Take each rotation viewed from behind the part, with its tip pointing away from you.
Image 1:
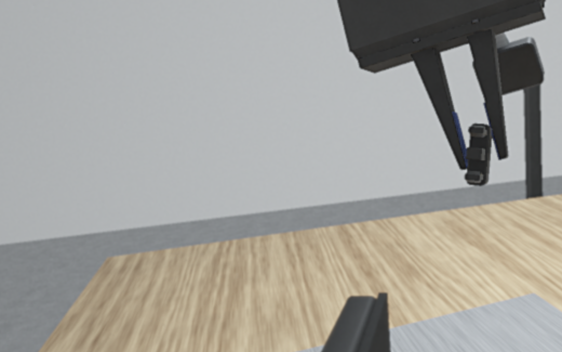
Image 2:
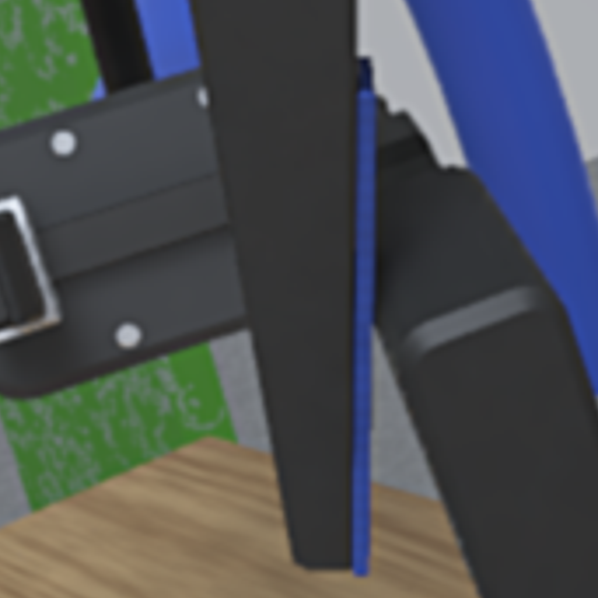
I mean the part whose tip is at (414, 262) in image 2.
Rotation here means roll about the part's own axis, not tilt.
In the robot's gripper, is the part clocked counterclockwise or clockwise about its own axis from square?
counterclockwise
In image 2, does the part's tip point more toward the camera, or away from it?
away
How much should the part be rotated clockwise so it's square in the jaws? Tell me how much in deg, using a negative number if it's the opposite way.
20
